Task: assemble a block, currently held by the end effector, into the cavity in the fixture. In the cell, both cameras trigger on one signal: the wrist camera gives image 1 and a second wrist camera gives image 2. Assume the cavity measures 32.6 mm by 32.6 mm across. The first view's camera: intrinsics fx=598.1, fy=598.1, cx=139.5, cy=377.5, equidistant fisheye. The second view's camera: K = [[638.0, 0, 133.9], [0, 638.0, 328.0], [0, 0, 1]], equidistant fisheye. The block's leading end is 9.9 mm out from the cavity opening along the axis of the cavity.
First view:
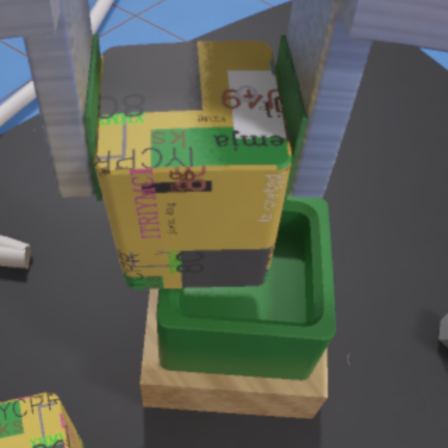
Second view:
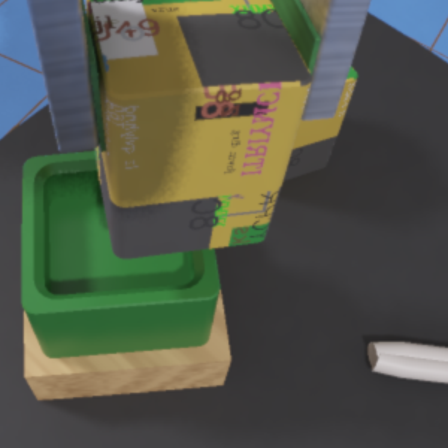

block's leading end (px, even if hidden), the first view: (194, 227)
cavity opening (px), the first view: (248, 255)
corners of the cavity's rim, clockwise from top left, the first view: (185, 198), (311, 208), (316, 320), (177, 309)
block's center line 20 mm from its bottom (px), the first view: (192, 175)
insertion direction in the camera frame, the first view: [0.05, 0.36, 0.93]
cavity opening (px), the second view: (115, 221)
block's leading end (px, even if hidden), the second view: (177, 190)
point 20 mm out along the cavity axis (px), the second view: (109, 165)
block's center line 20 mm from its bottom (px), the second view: (183, 123)
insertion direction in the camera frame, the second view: [0.03, 0.40, 0.92]
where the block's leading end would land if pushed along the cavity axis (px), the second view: (176, 216)
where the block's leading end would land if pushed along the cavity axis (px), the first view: (192, 251)
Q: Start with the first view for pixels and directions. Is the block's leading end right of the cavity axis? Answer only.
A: no
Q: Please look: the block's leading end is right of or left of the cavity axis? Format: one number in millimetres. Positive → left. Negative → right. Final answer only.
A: 14
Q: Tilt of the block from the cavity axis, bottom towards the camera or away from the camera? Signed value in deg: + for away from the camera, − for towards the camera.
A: 4
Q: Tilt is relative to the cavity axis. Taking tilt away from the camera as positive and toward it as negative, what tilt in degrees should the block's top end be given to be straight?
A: +4°
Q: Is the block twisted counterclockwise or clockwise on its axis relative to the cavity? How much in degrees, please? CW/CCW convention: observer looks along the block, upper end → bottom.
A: 5 degrees counterclockwise
